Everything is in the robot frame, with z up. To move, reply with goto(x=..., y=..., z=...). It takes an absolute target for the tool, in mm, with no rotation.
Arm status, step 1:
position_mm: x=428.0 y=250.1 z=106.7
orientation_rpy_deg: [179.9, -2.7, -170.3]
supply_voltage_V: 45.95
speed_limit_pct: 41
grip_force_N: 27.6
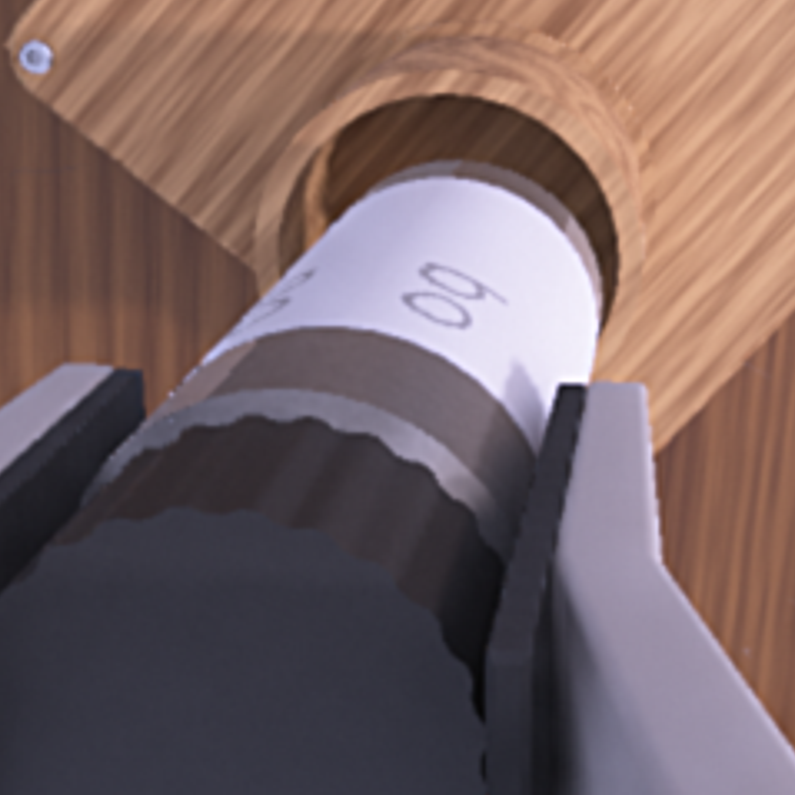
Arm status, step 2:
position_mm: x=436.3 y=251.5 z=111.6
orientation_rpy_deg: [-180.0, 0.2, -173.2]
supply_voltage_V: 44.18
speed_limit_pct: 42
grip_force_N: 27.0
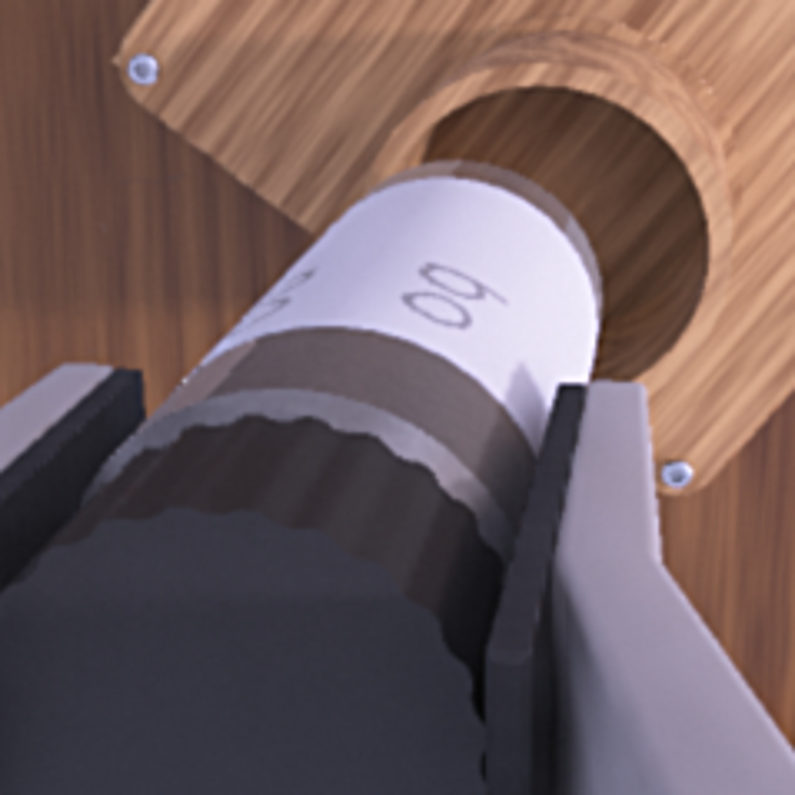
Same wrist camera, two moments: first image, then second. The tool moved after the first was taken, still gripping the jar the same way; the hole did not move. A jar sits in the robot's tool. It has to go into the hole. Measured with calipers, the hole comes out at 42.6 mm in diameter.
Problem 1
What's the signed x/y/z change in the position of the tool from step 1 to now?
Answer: x=8.3 y=1.4 z=4.9
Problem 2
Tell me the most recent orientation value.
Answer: [-180.0, 0.2, -173.2]
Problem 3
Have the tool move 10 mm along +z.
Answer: goto(x=436.3, y=251.5, z=121.6)
